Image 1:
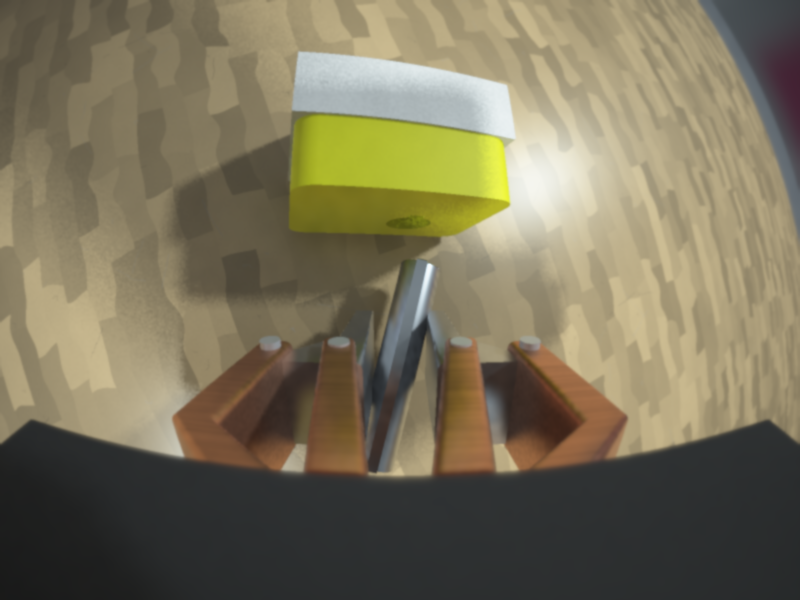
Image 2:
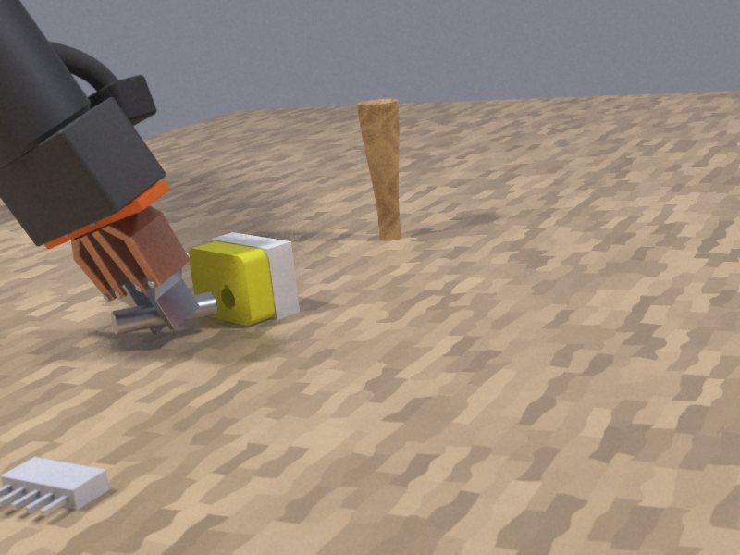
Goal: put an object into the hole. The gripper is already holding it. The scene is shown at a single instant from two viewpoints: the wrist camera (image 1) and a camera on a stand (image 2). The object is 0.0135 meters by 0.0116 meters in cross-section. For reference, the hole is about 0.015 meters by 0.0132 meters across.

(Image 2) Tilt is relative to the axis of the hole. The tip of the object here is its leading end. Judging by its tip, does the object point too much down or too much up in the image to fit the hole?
down
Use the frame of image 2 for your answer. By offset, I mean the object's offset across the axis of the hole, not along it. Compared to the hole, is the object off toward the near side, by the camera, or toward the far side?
Toward the near side, 3.3 mm.
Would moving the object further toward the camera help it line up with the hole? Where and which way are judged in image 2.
No
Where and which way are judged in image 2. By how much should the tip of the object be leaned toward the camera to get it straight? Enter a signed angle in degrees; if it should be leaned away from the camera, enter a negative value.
-15°
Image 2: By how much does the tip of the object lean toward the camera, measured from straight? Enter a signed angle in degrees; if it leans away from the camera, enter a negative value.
15°
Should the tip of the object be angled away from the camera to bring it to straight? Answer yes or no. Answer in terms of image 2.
yes
